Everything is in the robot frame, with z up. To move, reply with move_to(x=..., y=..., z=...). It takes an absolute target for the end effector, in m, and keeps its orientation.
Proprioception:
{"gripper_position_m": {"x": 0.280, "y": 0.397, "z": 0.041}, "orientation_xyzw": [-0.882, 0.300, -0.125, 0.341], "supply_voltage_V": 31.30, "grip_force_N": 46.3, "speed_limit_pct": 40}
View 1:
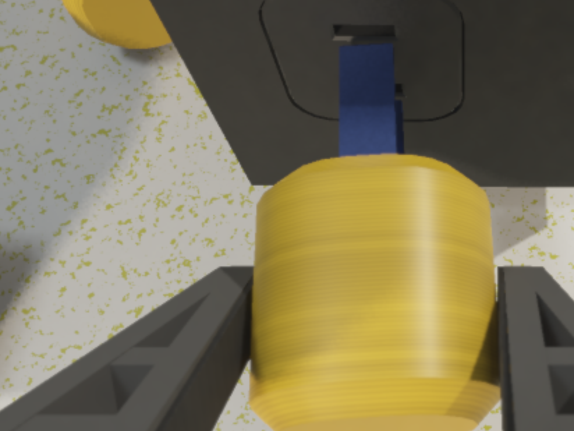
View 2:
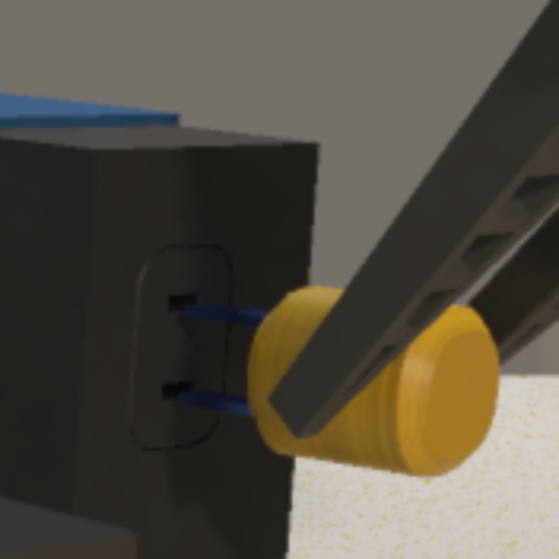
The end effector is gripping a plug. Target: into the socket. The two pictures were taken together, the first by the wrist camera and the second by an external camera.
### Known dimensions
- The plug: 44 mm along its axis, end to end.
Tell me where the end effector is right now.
{"x": 0.280, "y": 0.397, "z": 0.041}
